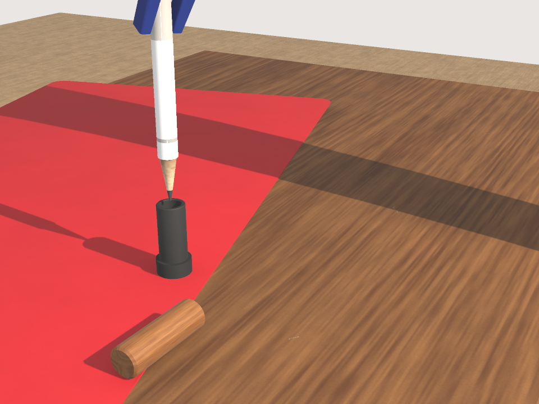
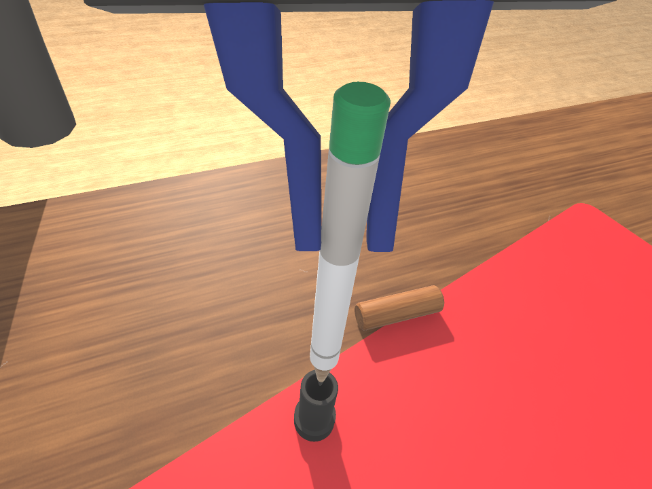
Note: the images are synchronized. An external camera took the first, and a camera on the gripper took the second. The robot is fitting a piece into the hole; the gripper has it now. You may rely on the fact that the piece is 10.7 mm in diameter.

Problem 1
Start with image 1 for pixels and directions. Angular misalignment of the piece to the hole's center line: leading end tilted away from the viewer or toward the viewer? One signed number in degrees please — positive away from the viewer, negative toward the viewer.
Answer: 0
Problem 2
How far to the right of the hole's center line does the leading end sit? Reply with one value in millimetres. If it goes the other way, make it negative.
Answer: -0.1
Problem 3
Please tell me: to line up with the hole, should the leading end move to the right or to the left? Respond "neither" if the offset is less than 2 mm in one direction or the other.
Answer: neither
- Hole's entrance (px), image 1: (170, 203)
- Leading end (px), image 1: (170, 200)
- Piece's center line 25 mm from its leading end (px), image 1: (168, 156)
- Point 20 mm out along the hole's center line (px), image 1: (168, 168)
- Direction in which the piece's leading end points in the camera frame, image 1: [0.00, 0.92, 0.40]
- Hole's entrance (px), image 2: (319, 386)
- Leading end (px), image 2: (320, 384)
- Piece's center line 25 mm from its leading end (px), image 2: (324, 356)
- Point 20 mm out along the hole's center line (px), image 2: (322, 365)
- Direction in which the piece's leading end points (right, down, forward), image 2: [-0.07, 0.65, 0.75]
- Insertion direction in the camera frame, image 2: [-0.08, 0.65, 0.76]
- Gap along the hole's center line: 2.0 mm
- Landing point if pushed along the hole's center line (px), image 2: (319, 386)
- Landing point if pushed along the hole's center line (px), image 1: (170, 203)
